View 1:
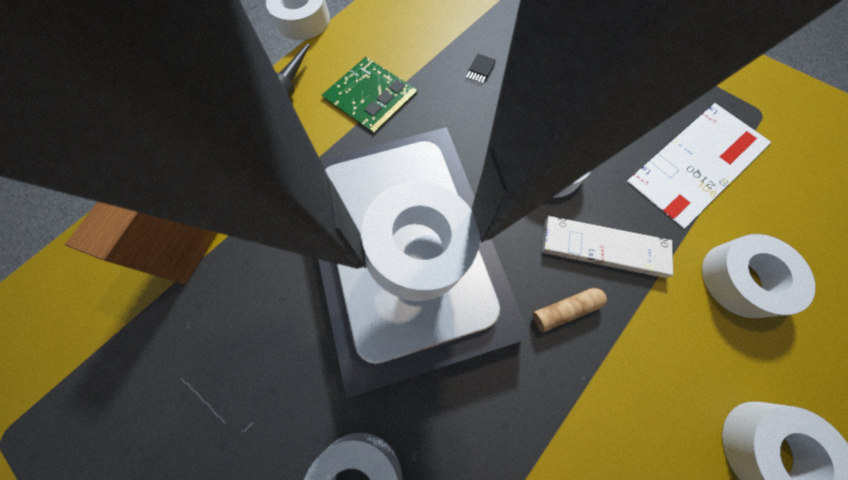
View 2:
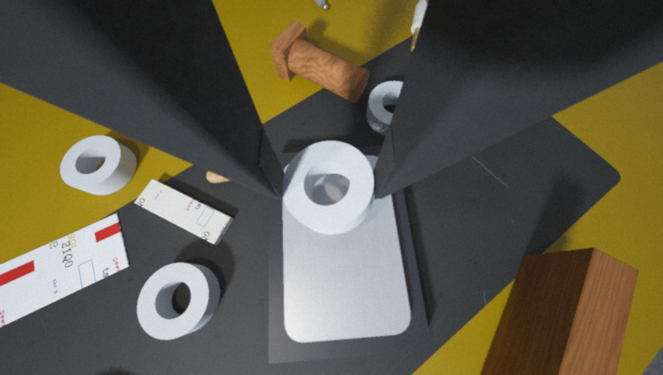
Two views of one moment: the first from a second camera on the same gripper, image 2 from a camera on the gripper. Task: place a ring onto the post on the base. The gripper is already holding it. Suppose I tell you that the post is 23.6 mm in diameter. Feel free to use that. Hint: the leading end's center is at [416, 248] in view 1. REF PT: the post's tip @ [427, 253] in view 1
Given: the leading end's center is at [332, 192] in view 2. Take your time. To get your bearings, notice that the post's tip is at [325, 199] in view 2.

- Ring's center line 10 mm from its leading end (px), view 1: [419, 239]
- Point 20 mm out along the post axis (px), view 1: [427, 239]
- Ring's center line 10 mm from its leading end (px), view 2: [329, 187]
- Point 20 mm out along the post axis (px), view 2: [323, 188]
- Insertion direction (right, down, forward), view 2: [0.01, 0.34, 0.94]
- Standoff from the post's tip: 12.1 mm
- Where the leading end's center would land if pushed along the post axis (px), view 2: [332, 199]
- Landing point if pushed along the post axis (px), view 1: [417, 256]
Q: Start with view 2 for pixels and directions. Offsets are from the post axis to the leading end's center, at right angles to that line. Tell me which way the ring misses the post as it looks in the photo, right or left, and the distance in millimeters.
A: Right, 4.9 millimeters
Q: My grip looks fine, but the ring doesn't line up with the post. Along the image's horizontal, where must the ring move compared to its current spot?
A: To the left of it.
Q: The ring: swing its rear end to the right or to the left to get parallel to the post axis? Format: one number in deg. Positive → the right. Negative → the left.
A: 10
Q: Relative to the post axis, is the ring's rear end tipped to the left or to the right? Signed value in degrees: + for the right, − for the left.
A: -10
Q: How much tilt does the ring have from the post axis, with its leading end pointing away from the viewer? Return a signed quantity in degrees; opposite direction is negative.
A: 1
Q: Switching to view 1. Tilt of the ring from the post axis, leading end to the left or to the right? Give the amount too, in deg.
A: 9° left
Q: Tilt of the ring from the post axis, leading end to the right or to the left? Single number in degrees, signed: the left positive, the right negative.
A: 9
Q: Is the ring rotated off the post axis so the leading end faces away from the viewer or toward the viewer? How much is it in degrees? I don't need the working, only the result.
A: 3° toward
